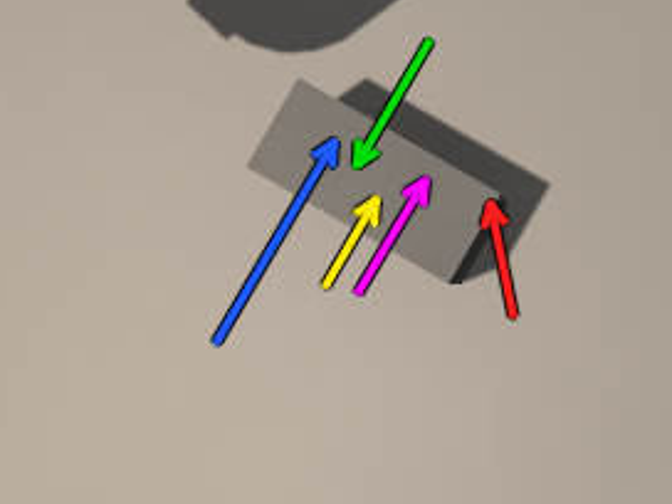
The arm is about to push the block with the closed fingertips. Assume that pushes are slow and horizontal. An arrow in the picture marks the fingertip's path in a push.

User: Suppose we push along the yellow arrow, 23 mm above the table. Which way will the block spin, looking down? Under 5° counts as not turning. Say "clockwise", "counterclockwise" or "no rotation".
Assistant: no rotation
